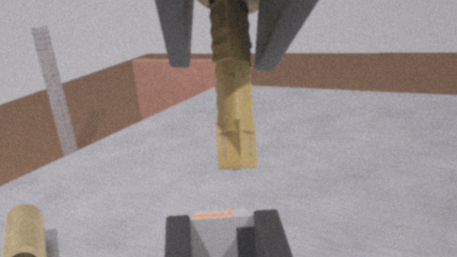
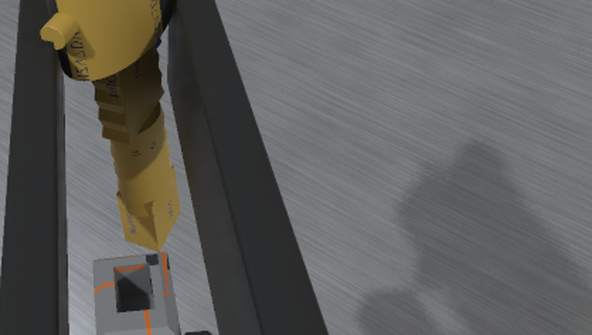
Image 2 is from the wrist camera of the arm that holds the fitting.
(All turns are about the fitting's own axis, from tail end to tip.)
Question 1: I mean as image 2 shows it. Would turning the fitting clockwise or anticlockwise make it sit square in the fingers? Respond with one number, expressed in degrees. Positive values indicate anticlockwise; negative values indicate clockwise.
+31
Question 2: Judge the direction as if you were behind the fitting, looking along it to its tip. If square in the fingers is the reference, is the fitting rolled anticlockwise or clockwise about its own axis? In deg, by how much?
31 degrees clockwise
